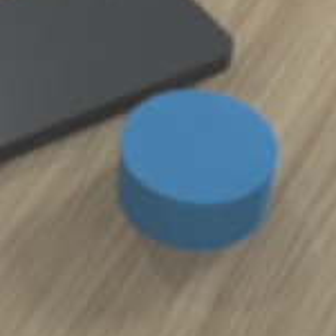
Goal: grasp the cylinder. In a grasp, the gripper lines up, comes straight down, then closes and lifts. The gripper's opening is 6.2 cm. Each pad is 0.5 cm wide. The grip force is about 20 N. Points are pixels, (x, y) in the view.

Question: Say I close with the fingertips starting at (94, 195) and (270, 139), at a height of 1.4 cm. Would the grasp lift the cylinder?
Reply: Yes
